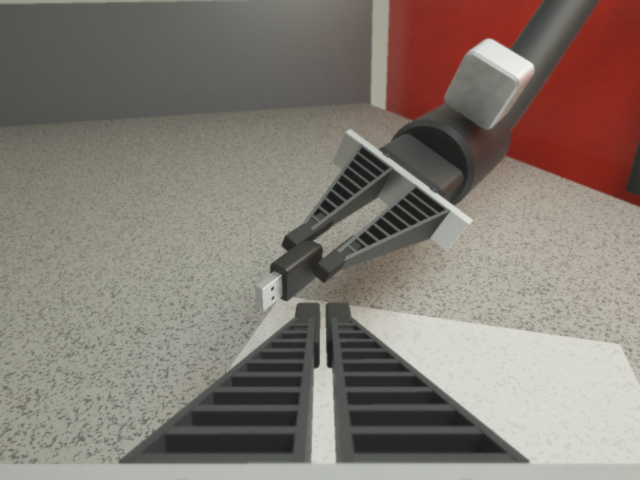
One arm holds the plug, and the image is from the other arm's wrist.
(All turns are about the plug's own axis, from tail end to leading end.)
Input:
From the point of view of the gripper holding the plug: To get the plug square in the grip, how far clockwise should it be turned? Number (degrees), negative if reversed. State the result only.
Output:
-19
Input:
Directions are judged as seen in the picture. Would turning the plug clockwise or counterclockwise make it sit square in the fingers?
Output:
Clockwise
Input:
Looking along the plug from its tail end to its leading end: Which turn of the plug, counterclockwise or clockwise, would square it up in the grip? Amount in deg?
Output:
Counterclockwise, 19°
